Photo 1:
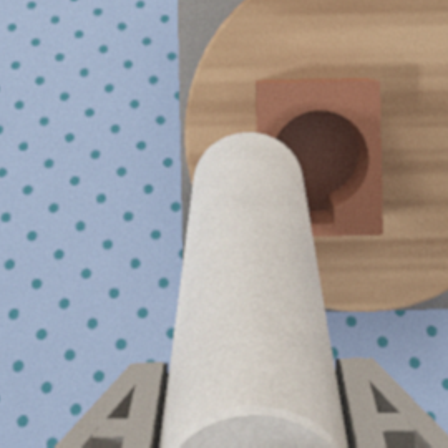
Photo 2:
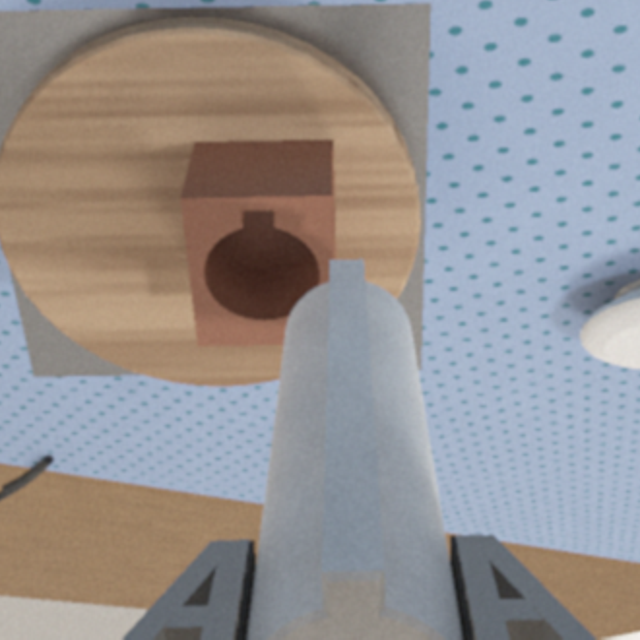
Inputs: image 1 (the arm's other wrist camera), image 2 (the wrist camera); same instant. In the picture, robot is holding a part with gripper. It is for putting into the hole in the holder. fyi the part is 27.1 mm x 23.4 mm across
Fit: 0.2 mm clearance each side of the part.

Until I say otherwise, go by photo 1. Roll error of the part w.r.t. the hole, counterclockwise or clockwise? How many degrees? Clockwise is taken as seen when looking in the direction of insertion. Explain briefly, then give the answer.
Across its tip, its midline runs from (197, 183) to (298, 181)
Matched to the hole, that would run from (197, 183) to (298, 181)
So it's rolled about 0°
Answer: 0 deg

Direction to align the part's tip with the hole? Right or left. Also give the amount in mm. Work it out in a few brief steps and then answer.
Tip at (248, 182), hole at (320, 159)
Gap along the axis ≈ 22.6 mm
Pushed straight in, it lands at (247, 168)
Its miss has a component of 72.5 px left
Scale that way ≈ 4.14 px/mm
Offset = 72.5 / 4.14 = 17.5 mm
Answer: right, 17.5 mm

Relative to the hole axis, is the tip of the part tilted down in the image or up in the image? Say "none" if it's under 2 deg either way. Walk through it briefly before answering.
Tip at (248, 182)
50 mm back along its center line: (250, 309)
If it were straight, that would be at (250, 229)
The difference has a component of 82.5 px down in the image
At about 6.26 px/mm, that's 82.5 / 6.26 = 13.2 mm
Its tail end leans asin(13.2 / 50) = 15° that way, so its tip points up in the image
Answer: up

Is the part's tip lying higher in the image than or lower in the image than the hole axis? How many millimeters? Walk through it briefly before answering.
Tip at (248, 182), hole at (320, 159)
Gap along the axis ≈ 22.6 mm
Pushed straight in, it lands at (247, 168)
Its miss has a component of 9.1 px down in the image
Scale that way ≈ 4.14 px/mm
Offset = 9.1 / 4.14 = 2.2 mm
Answer: lower, 2.2 mm

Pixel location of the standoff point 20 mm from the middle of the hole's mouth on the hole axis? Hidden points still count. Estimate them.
(328, 170)

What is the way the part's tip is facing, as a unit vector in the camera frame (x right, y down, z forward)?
[-0.01, -0.26, 0.96]

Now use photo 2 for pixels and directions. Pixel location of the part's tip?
(348, 337)

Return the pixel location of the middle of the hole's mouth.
(262, 274)

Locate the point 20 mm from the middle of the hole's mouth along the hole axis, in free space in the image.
(255, 337)

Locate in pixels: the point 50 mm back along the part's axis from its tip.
(351, 487)

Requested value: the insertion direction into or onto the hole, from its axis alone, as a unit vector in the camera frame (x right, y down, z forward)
[-0.01, -0.51, 0.86]

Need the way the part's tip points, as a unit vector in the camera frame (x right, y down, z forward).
[-0.01, -0.26, 0.96]

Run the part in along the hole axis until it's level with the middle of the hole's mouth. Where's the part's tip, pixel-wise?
(347, 265)

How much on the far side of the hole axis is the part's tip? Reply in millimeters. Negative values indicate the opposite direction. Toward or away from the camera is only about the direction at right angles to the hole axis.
-3.2

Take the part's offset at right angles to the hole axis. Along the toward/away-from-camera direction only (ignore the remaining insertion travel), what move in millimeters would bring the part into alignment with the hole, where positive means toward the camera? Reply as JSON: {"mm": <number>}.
{"mm": -3.2}

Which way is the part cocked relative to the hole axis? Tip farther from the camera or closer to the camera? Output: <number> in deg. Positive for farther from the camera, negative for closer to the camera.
+15

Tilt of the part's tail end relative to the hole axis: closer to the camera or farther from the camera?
closer

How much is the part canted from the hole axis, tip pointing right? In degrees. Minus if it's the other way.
+1
